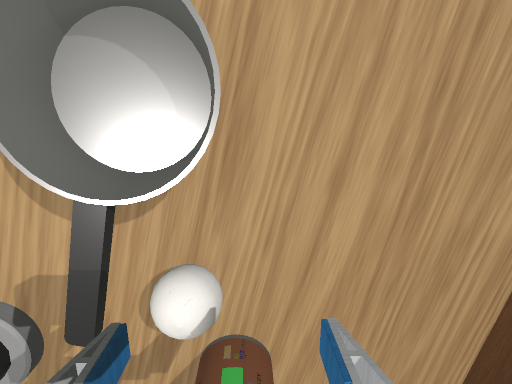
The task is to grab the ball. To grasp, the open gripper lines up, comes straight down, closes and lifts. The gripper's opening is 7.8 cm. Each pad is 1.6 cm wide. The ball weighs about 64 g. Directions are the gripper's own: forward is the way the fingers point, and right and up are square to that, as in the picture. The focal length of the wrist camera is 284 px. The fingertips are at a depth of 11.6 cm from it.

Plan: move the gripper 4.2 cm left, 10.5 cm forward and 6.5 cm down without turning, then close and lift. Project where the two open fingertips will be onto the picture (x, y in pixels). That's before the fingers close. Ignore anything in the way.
[138, 311] and [234, 309]

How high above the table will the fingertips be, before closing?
3.6 cm

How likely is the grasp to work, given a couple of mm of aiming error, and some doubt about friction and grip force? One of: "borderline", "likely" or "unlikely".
likely

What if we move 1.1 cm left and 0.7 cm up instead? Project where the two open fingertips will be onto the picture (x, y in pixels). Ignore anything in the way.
[99, 325] and [294, 320]

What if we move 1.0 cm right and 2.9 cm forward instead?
[172, 296] and [326, 293]

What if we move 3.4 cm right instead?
[213, 337] and [401, 332]
